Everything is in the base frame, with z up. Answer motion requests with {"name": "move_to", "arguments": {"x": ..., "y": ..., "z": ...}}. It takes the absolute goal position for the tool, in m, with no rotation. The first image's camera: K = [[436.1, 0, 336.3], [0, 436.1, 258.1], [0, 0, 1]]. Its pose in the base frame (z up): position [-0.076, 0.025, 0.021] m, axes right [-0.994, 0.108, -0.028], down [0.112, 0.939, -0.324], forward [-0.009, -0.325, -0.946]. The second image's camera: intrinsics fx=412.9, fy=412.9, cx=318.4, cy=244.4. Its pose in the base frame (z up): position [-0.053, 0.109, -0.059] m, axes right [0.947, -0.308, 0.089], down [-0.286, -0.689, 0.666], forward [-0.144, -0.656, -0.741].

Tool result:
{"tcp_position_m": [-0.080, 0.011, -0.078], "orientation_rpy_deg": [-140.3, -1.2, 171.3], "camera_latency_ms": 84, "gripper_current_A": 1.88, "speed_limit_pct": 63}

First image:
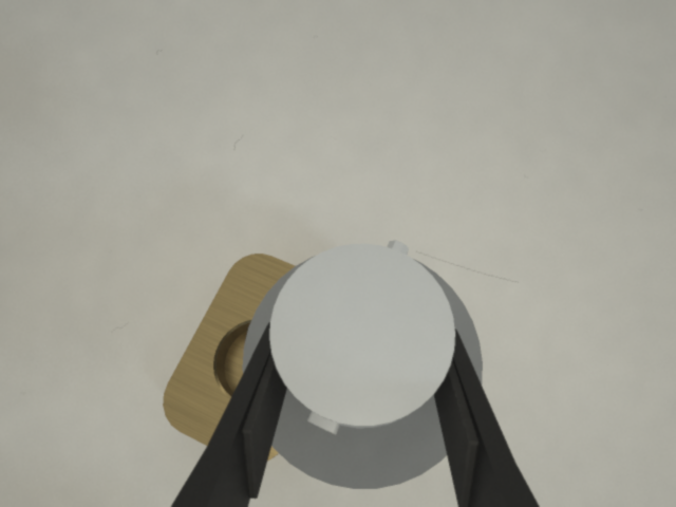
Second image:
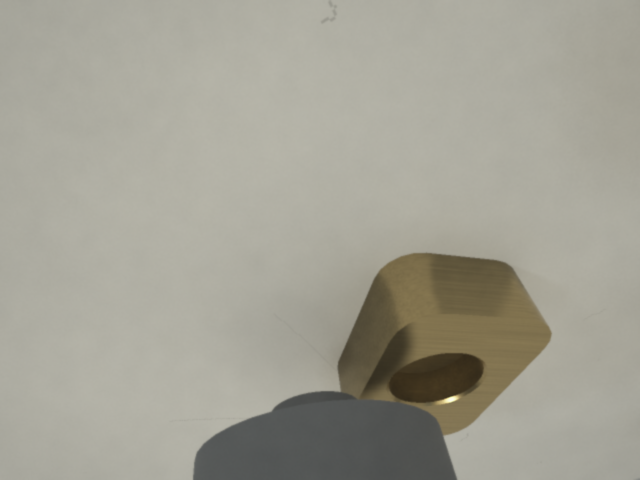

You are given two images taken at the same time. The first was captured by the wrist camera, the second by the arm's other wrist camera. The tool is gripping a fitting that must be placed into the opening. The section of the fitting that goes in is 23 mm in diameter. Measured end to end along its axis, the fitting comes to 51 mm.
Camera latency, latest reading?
84 ms
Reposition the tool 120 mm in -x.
{"name": "move_to", "arguments": {"x": -0.200, "y": 0.011, "z": -0.078}}
